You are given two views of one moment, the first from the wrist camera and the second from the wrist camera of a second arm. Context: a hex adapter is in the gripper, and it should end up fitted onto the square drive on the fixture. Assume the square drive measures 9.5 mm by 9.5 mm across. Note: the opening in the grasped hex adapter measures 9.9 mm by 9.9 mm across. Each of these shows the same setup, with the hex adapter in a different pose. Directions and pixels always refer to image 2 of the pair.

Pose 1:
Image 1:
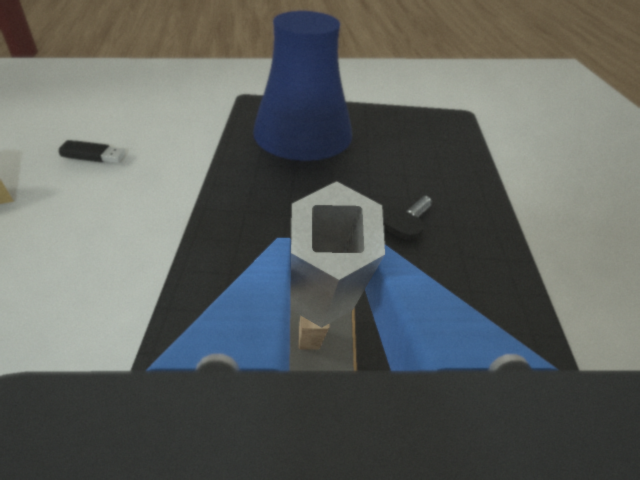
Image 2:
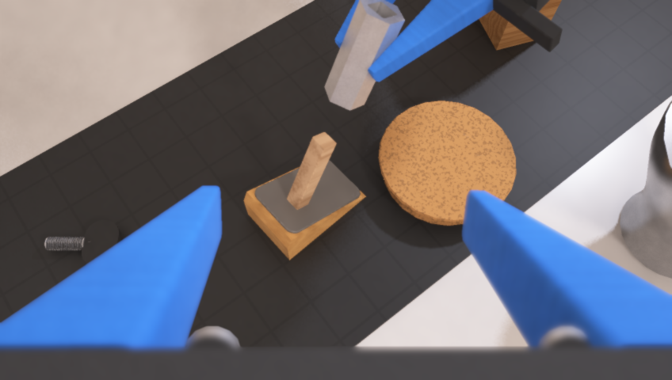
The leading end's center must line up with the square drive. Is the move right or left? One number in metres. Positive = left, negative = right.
0.0000
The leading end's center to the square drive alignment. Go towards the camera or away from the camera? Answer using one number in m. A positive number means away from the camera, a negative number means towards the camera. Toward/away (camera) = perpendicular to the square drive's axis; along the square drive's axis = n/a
0.0000
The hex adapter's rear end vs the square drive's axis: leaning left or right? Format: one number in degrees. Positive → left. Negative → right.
0
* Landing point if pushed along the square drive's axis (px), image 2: (324, 140)
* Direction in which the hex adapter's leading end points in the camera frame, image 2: [-0.33, 0.64, 0.69]

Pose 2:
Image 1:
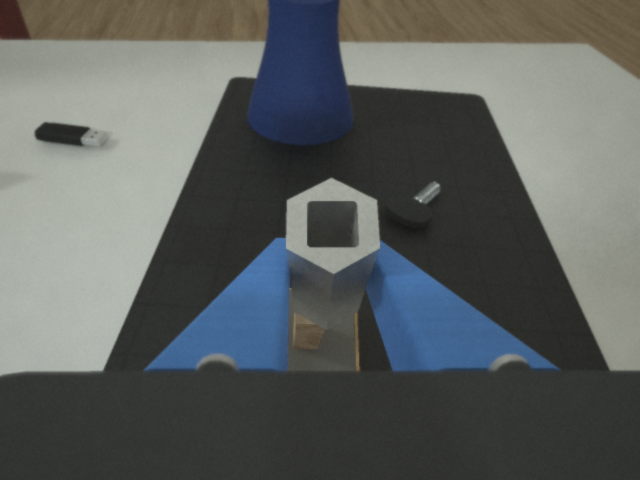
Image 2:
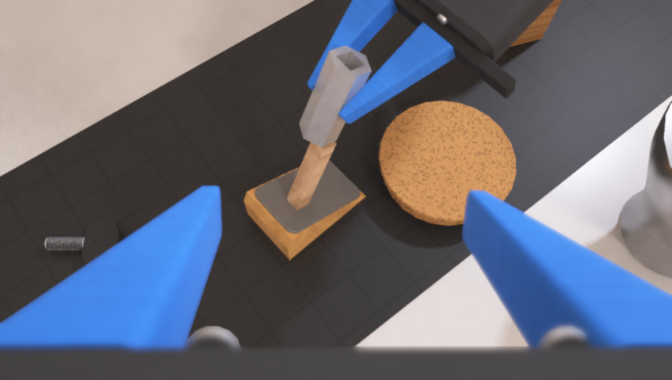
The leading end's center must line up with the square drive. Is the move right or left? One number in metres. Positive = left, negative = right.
-0.0048
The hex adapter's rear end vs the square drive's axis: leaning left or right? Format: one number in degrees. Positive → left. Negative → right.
-1
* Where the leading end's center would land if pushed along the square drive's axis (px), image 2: (315, 137)
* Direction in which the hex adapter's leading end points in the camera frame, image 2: [-0.33, 0.60, 0.73]

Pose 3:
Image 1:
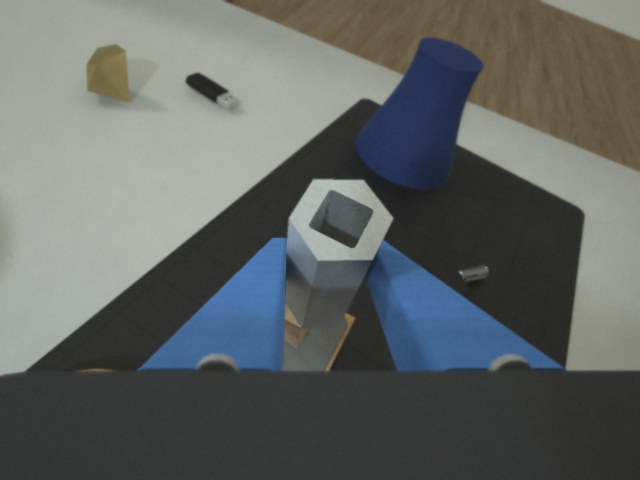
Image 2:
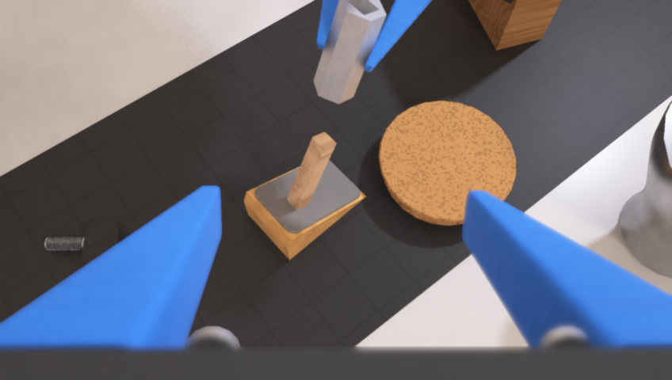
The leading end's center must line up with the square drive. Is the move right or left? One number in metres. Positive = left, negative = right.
-0.0060
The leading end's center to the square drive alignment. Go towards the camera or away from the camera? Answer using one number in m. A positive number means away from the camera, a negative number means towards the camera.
-0.0035
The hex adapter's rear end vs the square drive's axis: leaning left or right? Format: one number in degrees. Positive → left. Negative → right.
2
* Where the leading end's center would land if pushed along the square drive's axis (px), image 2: (315, 131)
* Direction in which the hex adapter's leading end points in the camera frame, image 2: [-0.27, 0.60, 0.75]
